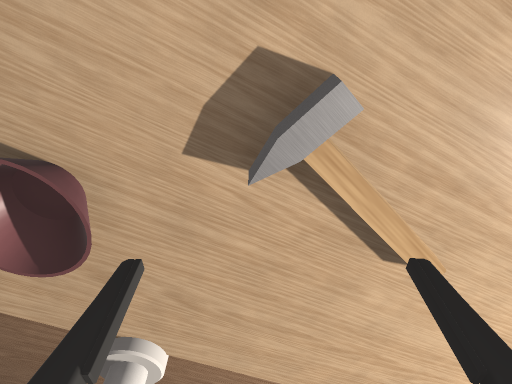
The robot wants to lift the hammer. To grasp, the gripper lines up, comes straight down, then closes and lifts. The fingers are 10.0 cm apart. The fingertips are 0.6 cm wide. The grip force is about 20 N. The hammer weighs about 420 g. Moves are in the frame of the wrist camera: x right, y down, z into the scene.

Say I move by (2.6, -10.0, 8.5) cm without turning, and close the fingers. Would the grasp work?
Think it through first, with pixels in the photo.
Open fingertips: (231, 83) and (380, 82)
Their height above the table: 1.4 cm
Way in: clear.
The fingers overlap it by 1.1 cm from their tips.
They only catch its edge, so the first finger pushes it aside.
Answer: No.

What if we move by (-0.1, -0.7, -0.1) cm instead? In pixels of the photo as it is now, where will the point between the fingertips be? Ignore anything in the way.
(273, 244)

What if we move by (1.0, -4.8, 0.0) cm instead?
(300, 137)
